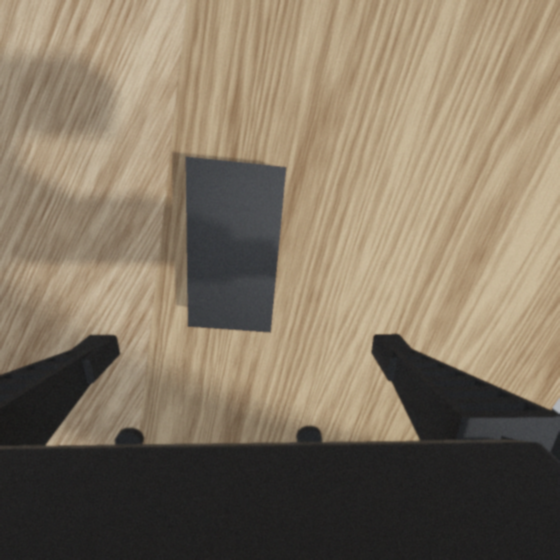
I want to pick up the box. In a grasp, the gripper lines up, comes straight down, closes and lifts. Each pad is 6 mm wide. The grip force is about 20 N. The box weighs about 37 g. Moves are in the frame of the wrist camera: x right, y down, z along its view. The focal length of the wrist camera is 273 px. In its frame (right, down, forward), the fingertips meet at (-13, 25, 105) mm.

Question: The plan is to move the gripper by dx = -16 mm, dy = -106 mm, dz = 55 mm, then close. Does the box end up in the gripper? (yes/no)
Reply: no

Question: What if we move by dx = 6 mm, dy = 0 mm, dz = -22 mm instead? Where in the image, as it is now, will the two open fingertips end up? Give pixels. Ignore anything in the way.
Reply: (94, 362) and (414, 360)

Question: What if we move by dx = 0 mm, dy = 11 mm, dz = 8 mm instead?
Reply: (131, 367) and (365, 366)

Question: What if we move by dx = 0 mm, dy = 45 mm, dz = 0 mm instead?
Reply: (119, 461) and (371, 458)

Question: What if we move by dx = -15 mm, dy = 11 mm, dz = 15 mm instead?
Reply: (104, 362) and (325, 361)
